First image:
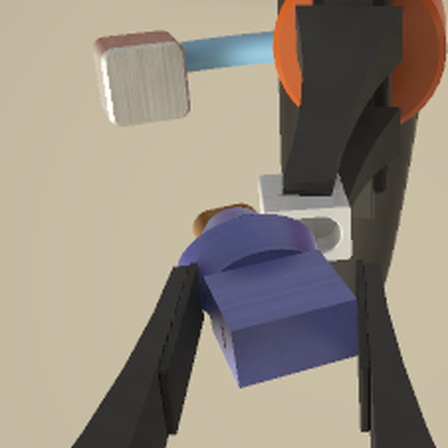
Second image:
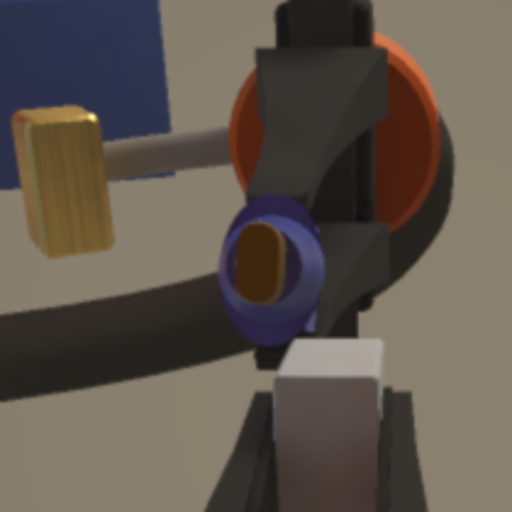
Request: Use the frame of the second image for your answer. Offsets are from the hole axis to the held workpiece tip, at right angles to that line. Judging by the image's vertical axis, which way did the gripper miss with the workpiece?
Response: Up
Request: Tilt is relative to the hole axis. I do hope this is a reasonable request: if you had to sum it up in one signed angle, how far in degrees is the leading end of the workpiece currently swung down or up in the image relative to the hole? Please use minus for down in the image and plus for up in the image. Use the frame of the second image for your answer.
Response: +12.7°
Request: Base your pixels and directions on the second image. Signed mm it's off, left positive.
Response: 15.4 mm
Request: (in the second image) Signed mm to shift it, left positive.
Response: -15.4 mm
